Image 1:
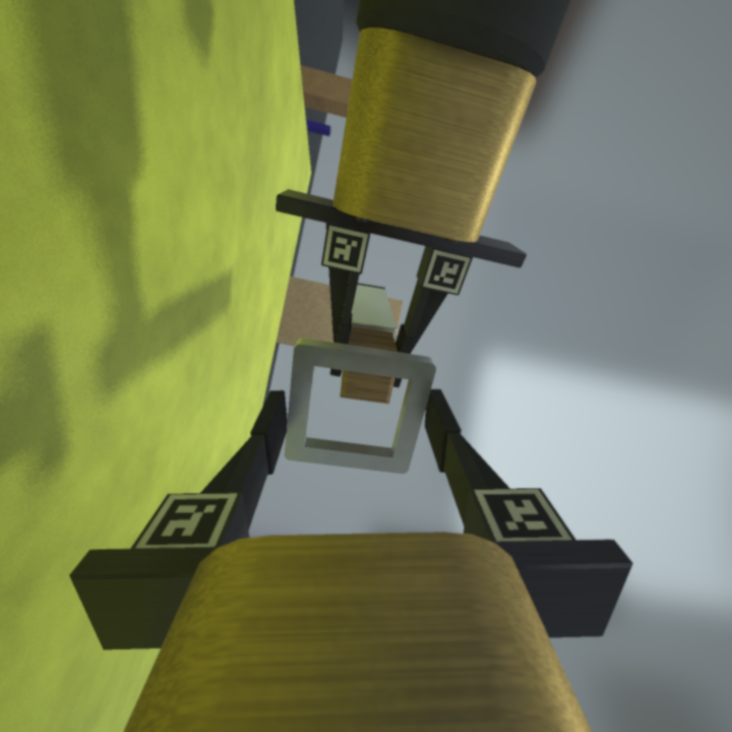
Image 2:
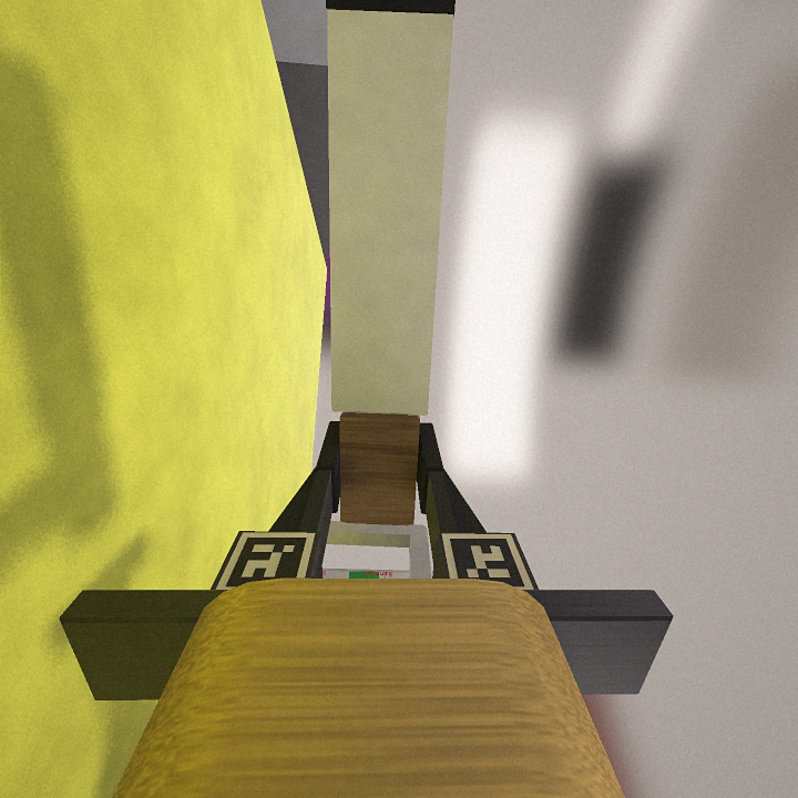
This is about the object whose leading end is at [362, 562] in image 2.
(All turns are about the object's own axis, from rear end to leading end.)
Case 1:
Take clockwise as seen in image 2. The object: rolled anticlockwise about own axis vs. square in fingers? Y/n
yes

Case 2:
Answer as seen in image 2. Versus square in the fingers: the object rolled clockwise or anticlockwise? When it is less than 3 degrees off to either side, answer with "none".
anticlockwise

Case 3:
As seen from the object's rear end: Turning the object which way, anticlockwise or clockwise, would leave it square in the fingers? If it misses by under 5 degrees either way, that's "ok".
anticlockwise

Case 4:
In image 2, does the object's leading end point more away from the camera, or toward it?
toward

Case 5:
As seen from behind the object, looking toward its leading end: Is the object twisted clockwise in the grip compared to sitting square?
yes
